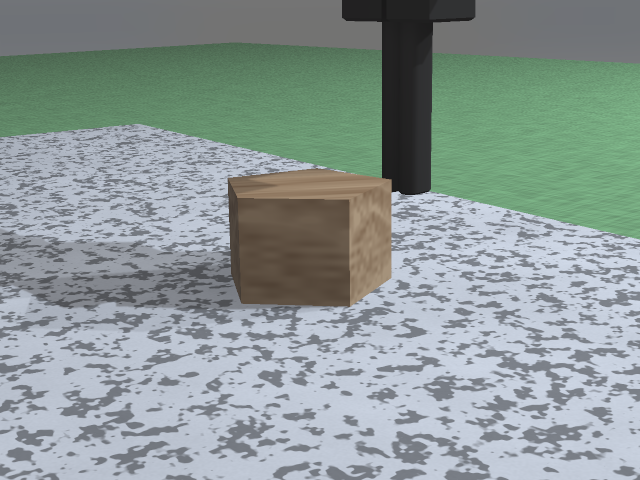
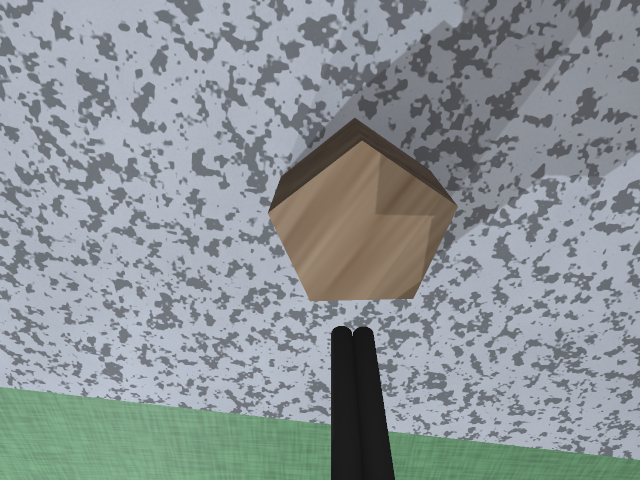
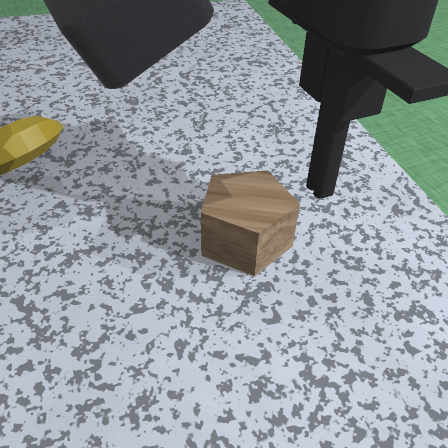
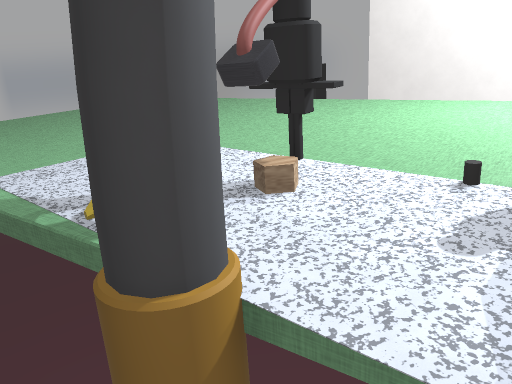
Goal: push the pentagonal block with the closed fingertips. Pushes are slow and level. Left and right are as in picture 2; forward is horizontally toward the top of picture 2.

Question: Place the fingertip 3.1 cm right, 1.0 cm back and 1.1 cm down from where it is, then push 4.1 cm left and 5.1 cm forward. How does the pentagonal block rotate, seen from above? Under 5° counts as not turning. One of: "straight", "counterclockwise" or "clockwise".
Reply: clockwise
